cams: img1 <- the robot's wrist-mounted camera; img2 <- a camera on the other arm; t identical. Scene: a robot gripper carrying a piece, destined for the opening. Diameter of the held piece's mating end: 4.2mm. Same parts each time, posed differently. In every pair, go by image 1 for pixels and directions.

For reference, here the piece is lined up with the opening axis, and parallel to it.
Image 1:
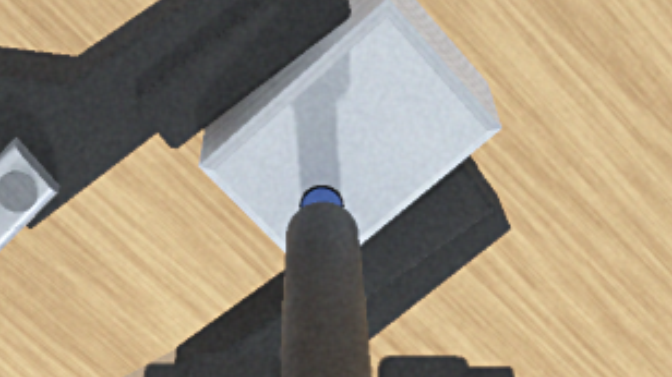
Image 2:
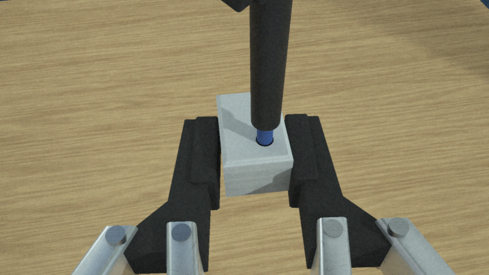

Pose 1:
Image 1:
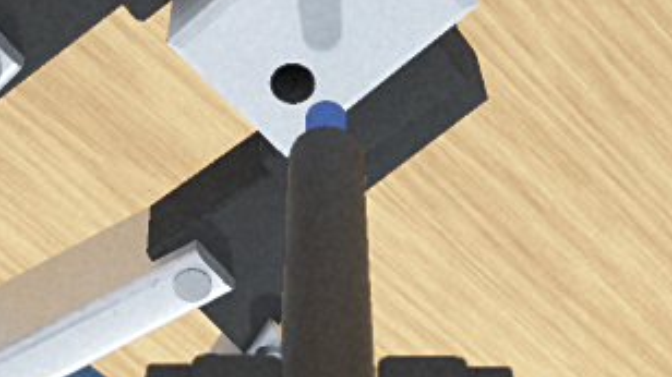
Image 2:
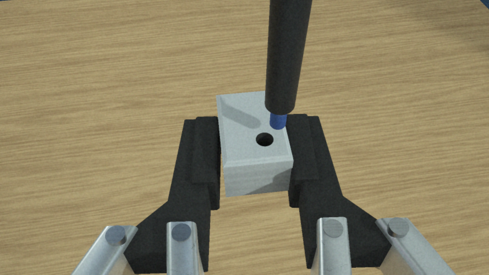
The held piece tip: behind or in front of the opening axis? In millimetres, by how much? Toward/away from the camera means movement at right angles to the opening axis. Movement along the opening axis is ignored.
behind, 1.6 mm
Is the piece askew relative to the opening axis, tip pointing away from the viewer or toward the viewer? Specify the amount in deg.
toward, 1 degree
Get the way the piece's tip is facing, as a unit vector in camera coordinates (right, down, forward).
[0.01, -0.69, 0.73]
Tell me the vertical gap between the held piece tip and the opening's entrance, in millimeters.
4.1 mm

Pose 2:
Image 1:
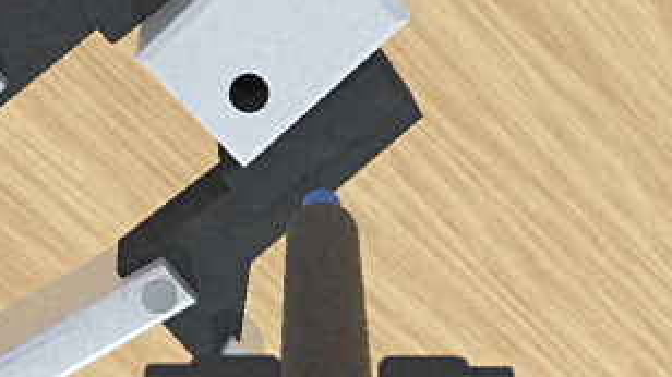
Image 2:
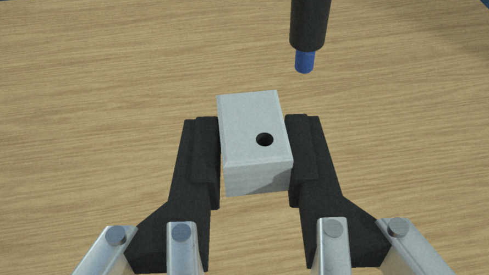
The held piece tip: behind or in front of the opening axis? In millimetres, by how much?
behind, 5.6 mm
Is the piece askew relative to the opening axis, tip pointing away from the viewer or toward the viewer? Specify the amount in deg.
0 degrees
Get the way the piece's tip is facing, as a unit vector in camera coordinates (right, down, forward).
[0.00, -0.52, 0.85]
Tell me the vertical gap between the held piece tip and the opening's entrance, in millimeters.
22.2 mm
